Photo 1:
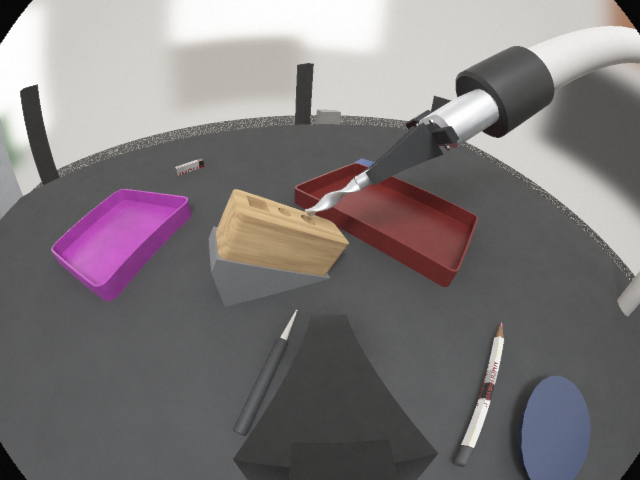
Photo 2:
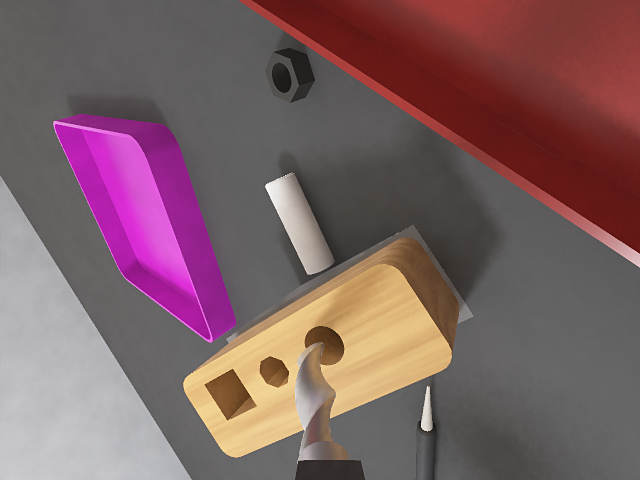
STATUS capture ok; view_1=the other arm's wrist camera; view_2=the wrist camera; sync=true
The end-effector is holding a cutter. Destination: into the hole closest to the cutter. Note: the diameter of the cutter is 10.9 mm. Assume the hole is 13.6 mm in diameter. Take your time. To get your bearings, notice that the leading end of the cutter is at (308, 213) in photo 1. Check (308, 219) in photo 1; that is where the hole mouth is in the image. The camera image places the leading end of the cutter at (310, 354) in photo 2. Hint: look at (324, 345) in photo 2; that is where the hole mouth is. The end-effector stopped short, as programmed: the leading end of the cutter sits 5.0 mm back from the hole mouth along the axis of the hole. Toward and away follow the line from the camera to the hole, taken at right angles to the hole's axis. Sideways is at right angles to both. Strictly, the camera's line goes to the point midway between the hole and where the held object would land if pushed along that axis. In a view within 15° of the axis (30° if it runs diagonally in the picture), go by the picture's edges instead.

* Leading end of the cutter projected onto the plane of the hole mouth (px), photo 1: (305, 218)
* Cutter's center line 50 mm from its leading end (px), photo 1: (363, 180)
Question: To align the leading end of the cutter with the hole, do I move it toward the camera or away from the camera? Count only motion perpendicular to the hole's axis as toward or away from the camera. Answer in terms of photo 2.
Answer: Toward
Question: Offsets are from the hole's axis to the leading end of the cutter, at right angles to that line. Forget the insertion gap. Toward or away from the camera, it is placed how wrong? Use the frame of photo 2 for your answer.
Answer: Too far away from the camera
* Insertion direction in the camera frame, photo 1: [-0.52, 0.77, 0.38]
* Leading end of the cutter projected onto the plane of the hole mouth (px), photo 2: (316, 347)
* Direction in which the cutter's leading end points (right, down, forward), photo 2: [-0.08, -0.24, 0.97]
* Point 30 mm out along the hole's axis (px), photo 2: (282, 397)
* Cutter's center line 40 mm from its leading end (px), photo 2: (321, 444)
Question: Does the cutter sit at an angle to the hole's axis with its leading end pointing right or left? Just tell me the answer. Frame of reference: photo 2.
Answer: Left
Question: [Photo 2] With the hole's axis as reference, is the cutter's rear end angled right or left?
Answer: Right
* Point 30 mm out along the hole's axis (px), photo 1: (327, 188)
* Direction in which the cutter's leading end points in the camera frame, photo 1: [-0.83, 0.46, 0.30]
